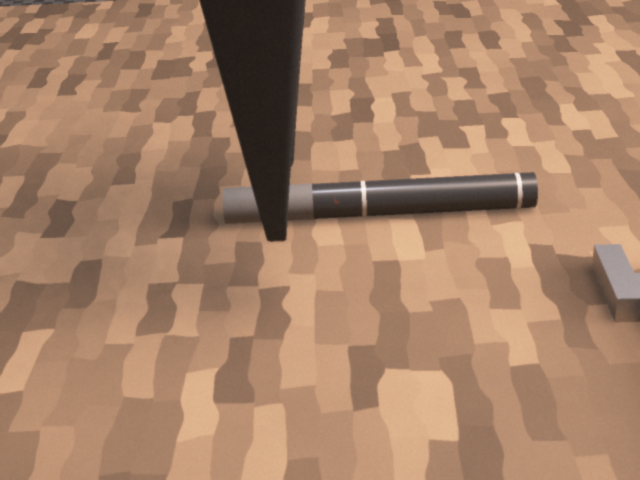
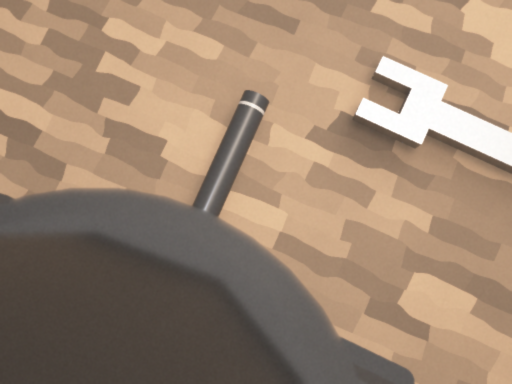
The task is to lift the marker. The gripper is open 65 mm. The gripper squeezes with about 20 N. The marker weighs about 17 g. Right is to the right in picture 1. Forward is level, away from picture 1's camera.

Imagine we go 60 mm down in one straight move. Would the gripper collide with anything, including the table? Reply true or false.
true
